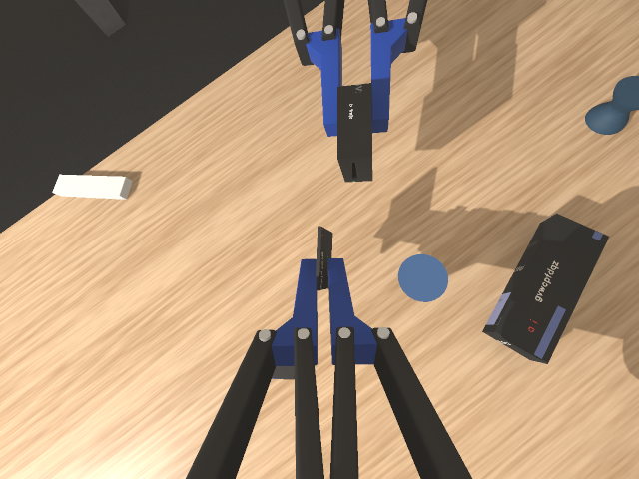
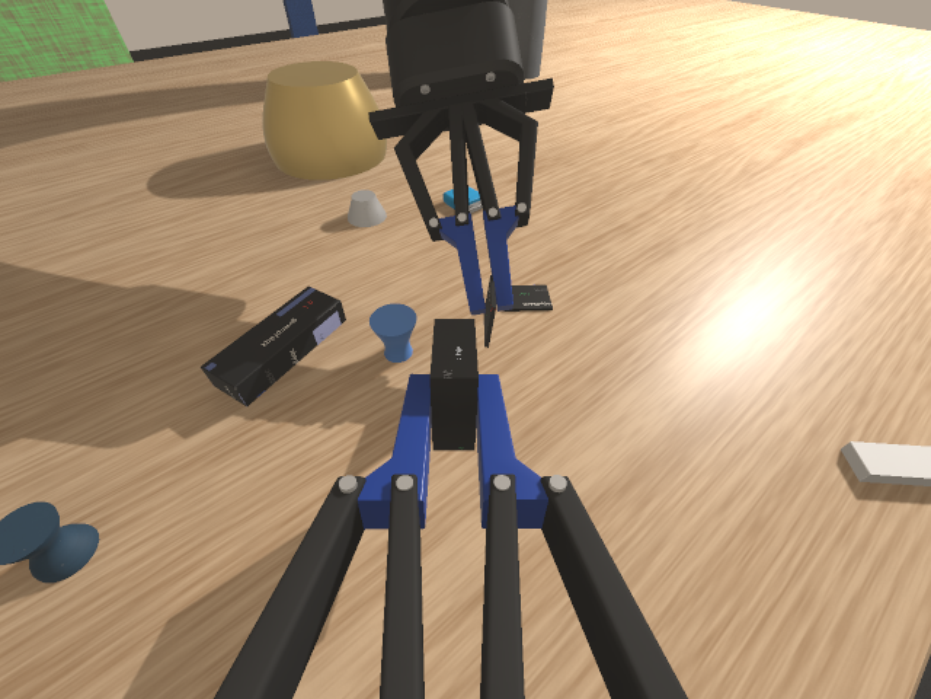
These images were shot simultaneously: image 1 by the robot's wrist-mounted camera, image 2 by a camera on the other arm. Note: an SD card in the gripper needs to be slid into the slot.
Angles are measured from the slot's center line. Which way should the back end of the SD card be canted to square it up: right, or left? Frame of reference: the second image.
It should be canted left.
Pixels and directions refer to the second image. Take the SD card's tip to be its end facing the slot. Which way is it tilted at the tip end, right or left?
left
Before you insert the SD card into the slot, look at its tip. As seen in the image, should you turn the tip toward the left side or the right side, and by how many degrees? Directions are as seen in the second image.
The right side, 2 degrees
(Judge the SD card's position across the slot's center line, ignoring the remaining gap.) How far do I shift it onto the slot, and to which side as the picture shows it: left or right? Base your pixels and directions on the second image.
15.0 mm to the left
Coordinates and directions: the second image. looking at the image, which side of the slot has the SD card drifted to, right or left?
right
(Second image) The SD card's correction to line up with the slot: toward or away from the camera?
Toward
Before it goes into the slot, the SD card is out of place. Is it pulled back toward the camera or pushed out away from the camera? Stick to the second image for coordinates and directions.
Pushed out
